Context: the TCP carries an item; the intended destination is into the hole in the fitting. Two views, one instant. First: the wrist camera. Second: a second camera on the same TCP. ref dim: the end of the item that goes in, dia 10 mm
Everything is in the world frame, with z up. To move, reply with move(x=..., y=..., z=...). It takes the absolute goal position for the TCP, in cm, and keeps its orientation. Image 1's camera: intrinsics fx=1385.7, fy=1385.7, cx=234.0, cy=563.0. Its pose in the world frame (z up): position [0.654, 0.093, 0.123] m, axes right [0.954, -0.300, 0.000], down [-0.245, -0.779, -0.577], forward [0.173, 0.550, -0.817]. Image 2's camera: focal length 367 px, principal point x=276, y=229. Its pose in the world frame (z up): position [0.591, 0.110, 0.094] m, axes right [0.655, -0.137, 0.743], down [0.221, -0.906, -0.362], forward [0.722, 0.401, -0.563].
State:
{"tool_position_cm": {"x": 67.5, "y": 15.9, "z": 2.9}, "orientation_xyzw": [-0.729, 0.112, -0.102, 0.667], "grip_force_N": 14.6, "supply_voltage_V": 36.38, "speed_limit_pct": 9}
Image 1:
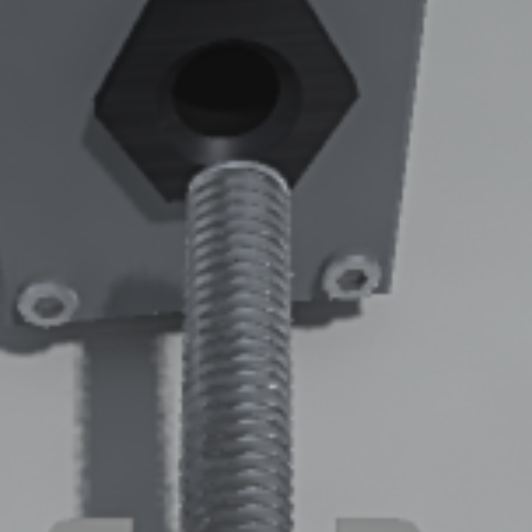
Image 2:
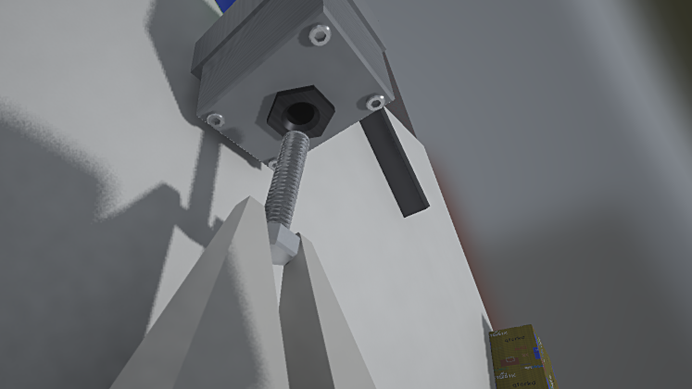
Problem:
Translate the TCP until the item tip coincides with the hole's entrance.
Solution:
move(x=67.7, y=16.9, z=3.1)
